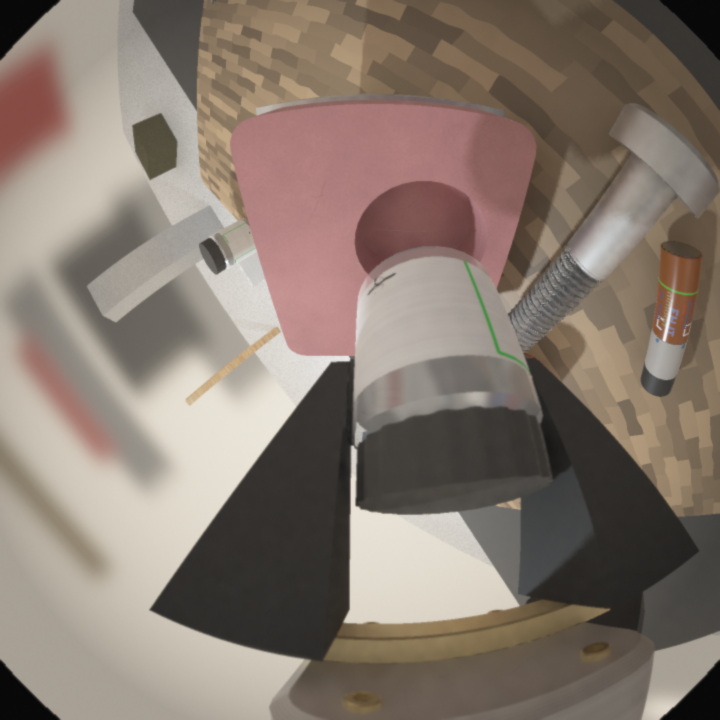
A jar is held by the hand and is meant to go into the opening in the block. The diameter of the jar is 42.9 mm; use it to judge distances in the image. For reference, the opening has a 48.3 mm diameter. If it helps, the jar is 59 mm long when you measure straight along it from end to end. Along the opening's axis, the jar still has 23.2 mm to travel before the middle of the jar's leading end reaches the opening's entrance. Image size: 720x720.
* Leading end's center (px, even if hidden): (426, 301)
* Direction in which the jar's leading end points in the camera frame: [0.02, -0.80, 0.60]
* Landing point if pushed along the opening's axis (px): (417, 260)
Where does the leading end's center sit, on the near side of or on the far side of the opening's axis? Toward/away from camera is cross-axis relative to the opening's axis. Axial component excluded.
Far side
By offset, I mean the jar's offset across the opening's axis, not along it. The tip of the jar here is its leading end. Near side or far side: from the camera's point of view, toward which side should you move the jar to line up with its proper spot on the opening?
Near side
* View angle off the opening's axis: 32 deg
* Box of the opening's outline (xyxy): [354, 181, 487, 294]
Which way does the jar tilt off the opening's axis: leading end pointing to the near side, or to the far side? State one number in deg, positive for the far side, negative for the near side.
0
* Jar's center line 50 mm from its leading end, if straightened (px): (450, 462)
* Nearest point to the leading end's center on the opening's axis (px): (433, 284)
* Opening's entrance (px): (422, 244)
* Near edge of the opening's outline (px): (406, 182)
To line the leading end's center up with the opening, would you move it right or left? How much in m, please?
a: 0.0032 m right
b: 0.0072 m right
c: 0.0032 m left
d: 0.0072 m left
a
